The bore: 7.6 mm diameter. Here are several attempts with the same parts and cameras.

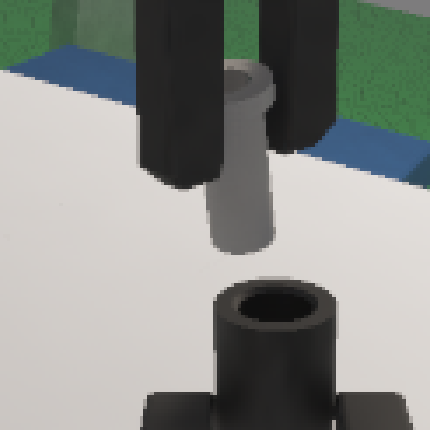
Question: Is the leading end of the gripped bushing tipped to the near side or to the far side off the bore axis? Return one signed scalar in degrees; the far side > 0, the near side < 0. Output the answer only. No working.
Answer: 12
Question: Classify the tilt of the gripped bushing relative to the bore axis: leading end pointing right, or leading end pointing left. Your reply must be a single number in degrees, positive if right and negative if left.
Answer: 5
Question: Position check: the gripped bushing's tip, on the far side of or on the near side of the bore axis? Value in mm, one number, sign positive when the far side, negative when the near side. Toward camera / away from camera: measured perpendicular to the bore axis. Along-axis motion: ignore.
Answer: -1
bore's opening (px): [275, 303]

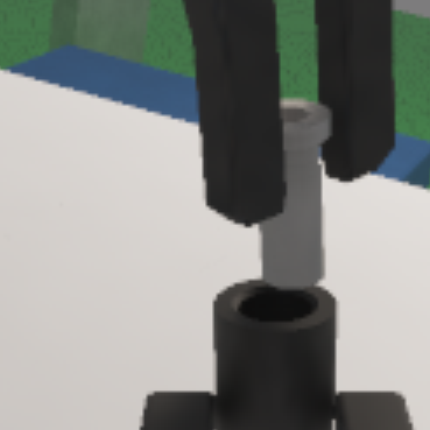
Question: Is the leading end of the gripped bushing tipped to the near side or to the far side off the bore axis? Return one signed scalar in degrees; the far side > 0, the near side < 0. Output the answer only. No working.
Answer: 3
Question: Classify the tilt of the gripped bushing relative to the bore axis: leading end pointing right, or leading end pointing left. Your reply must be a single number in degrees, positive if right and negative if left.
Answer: 3
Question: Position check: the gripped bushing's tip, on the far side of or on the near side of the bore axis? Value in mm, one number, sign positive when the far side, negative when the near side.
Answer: 2
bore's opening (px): [275, 303]

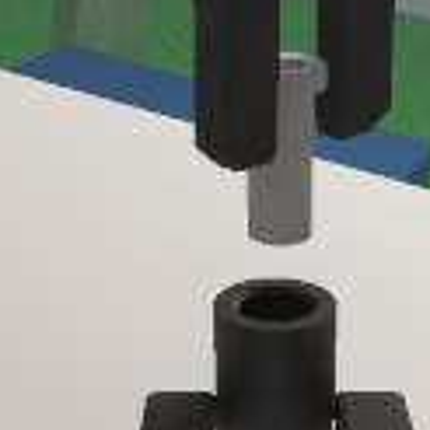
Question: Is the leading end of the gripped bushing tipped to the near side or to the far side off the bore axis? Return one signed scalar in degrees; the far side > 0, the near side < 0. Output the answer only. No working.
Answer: 0
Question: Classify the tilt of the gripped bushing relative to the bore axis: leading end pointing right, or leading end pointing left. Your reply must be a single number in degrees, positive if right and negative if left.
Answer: 0
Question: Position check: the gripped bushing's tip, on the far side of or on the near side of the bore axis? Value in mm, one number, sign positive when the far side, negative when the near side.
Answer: 0
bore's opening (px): [275, 303]

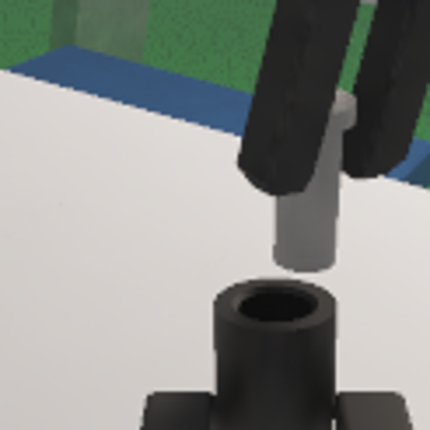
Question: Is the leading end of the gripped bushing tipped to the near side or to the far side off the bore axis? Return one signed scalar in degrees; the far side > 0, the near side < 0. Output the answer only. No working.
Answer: 2
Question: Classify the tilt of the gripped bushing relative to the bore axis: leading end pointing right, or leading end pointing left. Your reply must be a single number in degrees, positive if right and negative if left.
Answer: -2
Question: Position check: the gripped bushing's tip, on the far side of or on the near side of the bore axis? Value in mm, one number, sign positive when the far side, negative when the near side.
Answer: 3
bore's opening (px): [275, 303]

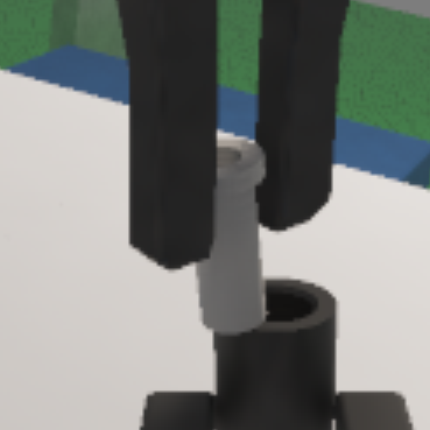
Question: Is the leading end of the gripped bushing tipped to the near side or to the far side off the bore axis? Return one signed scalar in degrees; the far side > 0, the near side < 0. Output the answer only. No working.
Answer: 5
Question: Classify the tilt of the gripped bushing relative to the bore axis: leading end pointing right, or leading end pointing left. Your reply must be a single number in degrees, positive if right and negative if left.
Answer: 5
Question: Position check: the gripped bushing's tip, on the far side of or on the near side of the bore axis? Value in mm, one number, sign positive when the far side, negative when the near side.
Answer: -4
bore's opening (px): [275, 303]
